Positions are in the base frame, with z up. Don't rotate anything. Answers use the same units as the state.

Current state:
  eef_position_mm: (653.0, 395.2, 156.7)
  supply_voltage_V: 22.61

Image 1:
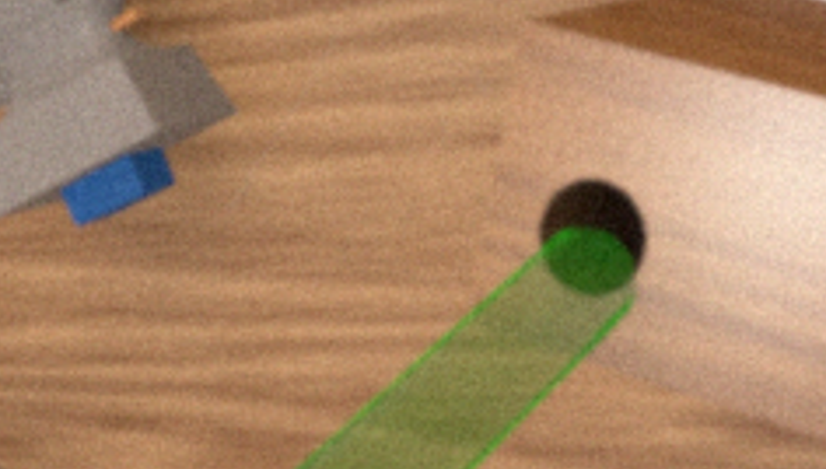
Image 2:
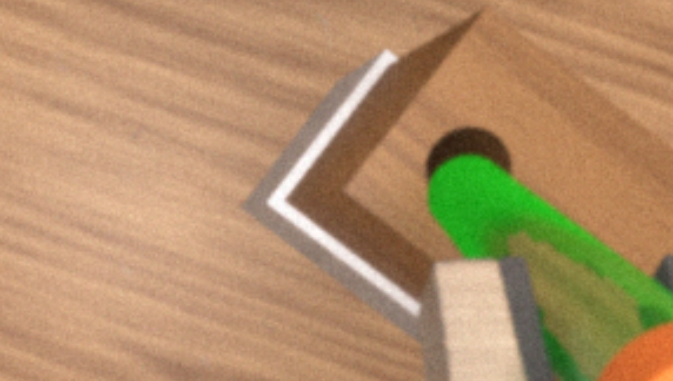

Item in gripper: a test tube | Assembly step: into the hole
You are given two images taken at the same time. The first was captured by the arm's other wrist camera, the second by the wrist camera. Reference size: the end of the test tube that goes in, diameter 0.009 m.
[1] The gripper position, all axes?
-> (653.0, 395.2, 156.7)
